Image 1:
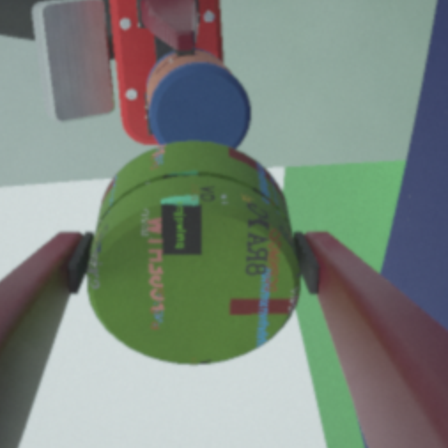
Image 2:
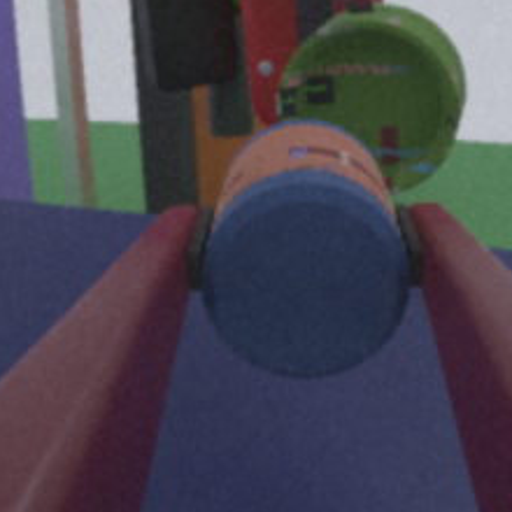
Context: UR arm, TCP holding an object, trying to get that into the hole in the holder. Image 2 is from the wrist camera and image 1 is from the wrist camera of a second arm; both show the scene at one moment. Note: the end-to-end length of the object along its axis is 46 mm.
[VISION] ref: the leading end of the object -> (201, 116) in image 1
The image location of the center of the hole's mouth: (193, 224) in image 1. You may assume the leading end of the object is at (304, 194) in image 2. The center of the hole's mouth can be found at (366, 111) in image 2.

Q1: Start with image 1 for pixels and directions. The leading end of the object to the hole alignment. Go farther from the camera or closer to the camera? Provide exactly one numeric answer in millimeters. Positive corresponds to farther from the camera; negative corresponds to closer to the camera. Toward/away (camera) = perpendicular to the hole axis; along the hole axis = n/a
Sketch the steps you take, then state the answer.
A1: Image 1: leading end at (201, 116), hole at (193, 224)
Image 2: leading end at (304, 194), hole at (366, 111)
Let g be the gap along the axis, d the offset away from image 1's camera, and s the offset to the right in image 1
s ≈ 2.2 mm
In image 1 it looks 29.4 mm out along the axis: 0.57 g - 0.82 d + 0.01 s = 29.4
In image 2 it looks -1.4 mm across the axis (right is positive): 0.83 d + 0.56 s = -1.4
Solving: g = 47.0 mm, d = -3.2 mm
Answer: +3.2
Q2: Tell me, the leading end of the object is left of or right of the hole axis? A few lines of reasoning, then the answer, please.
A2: Leading end at (201, 116), hole at (193, 224)
Gap along the axis ≈ 46.9 mm
Pushed straight in, it lands at (203, 212)
Its miss has a component of 9.9 px right
Scale that way ≈ 4.6 px/mm
Offset = 9.9 / 4.6 = 2.2 mm
Answer: right
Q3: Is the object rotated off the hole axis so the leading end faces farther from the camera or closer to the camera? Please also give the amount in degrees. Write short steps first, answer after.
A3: Leading end at (201, 116)
30 mm back along its center line: (192, 97)
If it were straight, that would be at (200, 74)
The difference has a component of 21.7 px farther from the camera
At about 2.92 px/mm, that's 21.7 / 2.92 = 7.4 mm
Its tail end leans asin(7.4 / 30) = 14° that way, so its leading end points closer to the camera
Answer: 14 degrees closer
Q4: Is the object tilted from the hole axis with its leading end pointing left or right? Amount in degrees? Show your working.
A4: Leading end at (201, 116)
30 mm back along its center line: (192, 97)
If it were straight, that would be at (200, 74)
The difference has a component of 8.0 px left
At about 3.21 px/mm, that's 8.0 / 3.21 = 2.5 mm
Its tail end leans asin(2.5 / 30) = 5° that way, so its leading end points right
Answer: 5 degrees right
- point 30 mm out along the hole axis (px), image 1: (193, 156)
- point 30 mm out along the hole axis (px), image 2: (339, 153)
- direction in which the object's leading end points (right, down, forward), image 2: [0.00, -0.30, 0.95]
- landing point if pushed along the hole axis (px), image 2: (353, 120)
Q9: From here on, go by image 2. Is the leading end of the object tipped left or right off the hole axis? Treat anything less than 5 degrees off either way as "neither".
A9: left
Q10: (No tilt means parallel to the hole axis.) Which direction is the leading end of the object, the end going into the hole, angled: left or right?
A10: left
